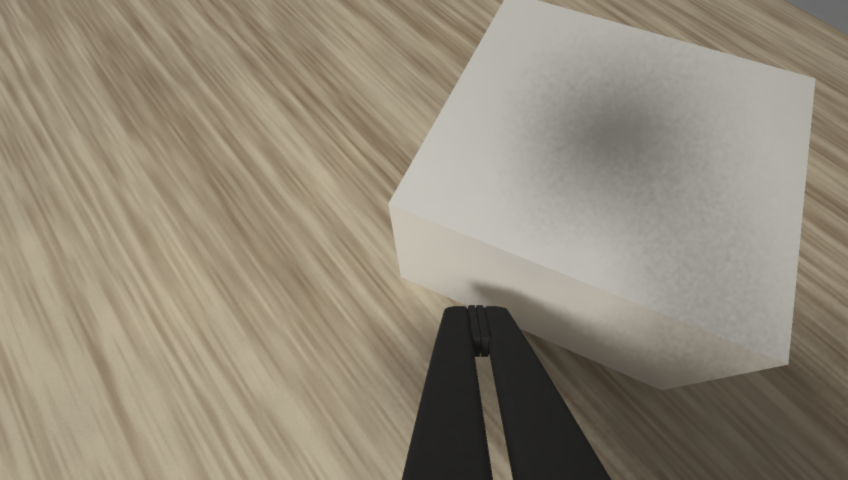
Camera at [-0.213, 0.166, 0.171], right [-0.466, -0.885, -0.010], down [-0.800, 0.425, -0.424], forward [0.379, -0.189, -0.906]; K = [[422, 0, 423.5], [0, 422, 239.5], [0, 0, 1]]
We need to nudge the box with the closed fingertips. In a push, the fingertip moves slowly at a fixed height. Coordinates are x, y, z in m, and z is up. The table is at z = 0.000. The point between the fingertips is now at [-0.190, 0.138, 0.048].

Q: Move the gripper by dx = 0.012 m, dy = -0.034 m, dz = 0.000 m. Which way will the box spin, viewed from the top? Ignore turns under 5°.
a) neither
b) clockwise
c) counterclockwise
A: a
